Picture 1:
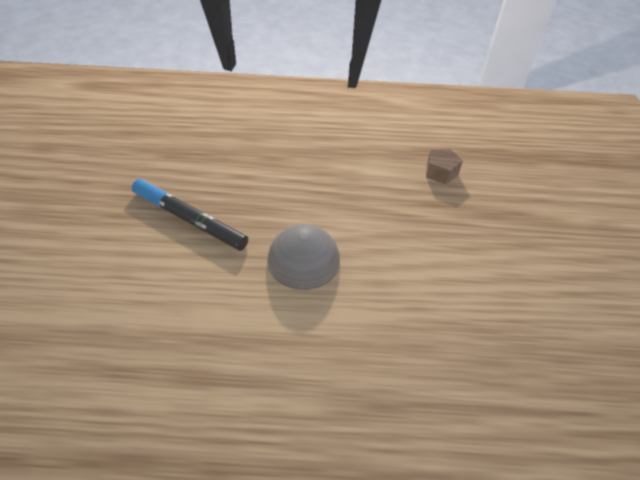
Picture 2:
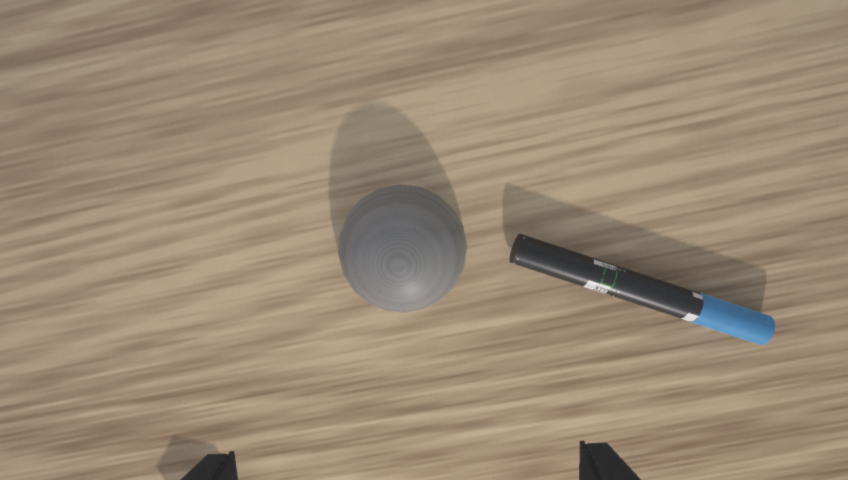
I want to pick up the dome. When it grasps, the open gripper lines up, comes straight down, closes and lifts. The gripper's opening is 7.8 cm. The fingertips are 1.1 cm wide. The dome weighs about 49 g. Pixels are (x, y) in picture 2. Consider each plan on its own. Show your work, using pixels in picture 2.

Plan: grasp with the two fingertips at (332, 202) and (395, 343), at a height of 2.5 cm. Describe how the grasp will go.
Way in: clear.
The fingers overlap it by 0.6 cm from their tips.
They meet a corner or a slope.
That's too steep for friction to hold.
Answer: It slips out of the fingers as they lift.

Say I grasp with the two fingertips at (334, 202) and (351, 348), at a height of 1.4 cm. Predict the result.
Way in: clear.
The fingers overlap it by 0.8 cm from their tips.
They only catch its edge, so the first finger pushes it aside.
Answer: A finger catches its edge, and pushes it aside.
